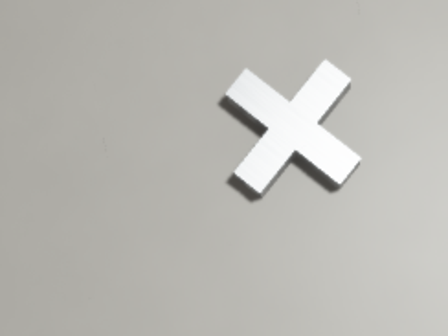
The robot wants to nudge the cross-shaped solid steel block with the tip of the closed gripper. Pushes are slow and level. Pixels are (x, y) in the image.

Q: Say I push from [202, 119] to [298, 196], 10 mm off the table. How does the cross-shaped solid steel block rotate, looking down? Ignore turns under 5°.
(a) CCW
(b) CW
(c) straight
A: a
